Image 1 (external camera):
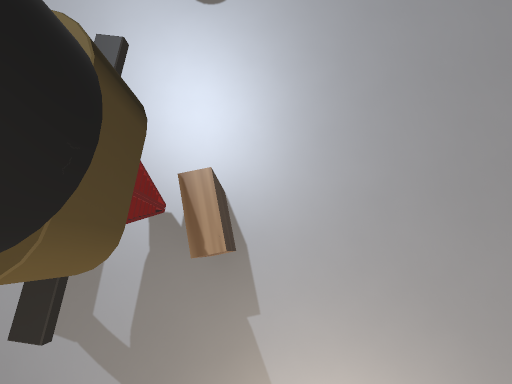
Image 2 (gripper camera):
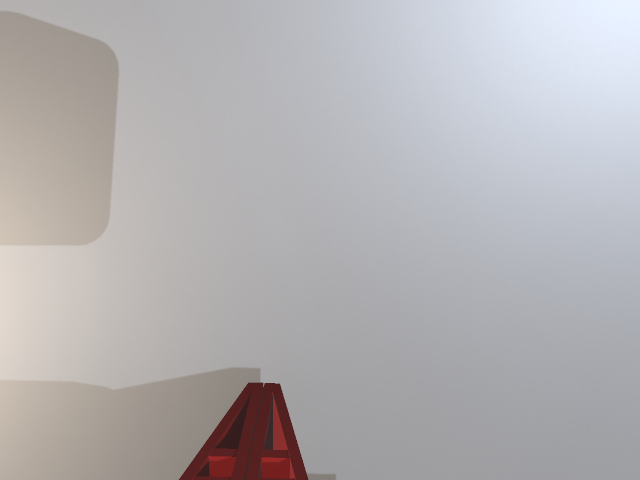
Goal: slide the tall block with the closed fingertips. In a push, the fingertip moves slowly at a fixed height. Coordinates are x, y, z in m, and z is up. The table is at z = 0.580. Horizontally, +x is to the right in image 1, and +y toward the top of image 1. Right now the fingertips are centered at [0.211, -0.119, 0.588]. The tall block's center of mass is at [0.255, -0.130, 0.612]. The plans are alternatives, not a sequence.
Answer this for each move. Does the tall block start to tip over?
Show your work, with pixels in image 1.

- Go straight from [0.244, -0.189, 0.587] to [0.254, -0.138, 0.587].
Center of mass: [211, 218]
Path: [197, 312] to [214, 233]
The push is 0.007 m up, and the edge of the base is 0.023 m past the center of mass.
Tipping takes table friction over about 3.3, and most tables have less.
Answer: No.

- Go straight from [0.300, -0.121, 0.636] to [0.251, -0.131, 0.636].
Center of mass: [211, 218]
Path: [287, 195] to [195, 214]
The push is 0.056 m up, and the edge of the base is 0.009 m past the center of mass.
Tipping takes table friction over about 0.2, and most tables have more.
Answer: Yes.

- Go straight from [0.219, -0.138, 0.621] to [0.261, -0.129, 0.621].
Center of mass: [211, 218]
Path: [145, 229] to [218, 214]
The push is 0.041 m up, and the edge of the base is 0.009 m past the center of mass.
Tipping takes table friction over about 0.2, and most tables have more.
Answer: Yes.

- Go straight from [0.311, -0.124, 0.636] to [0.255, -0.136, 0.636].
Center of mass: [211, 218]
Path: [309, 201] to [204, 223]
The push is 0.056 m up, and the edge of the base is 0.009 m past the center of mass.
Tipping takes table friction over about 0.2, and most tables have more.
Answer: Yes.
